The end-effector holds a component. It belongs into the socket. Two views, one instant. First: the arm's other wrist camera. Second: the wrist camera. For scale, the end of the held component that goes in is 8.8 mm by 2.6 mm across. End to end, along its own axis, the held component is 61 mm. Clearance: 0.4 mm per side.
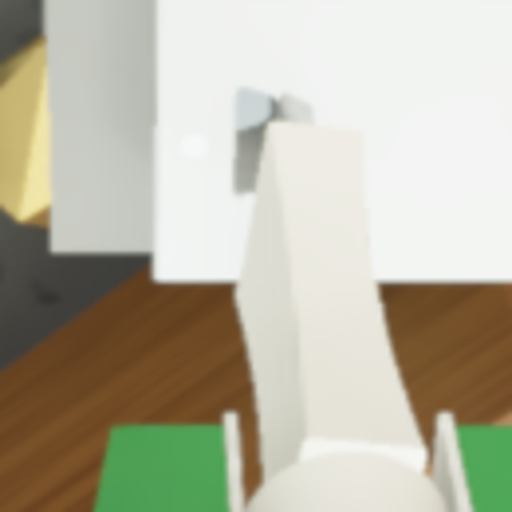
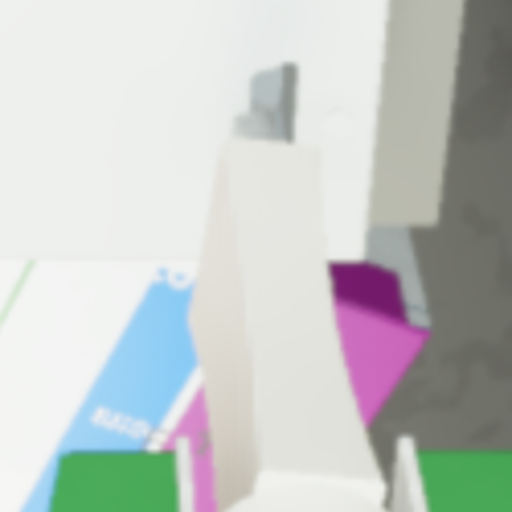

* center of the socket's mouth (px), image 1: [256, 143]
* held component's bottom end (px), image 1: [288, 141]
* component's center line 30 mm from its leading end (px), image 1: [324, 417]
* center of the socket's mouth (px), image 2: [272, 121]
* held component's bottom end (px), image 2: [242, 158]
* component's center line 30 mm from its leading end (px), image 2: [279, 447]
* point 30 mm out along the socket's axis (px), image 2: [314, 407]
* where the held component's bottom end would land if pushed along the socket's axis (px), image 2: [240, 139]
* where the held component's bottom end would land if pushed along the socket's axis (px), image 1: [286, 125]
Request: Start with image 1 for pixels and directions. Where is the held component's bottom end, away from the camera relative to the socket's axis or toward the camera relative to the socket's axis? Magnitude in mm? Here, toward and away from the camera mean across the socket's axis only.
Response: toward, 1 mm
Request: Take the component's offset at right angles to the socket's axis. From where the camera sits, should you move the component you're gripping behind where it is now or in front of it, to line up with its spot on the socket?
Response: Behind
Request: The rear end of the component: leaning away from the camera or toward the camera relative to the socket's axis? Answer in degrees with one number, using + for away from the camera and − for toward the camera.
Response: 1
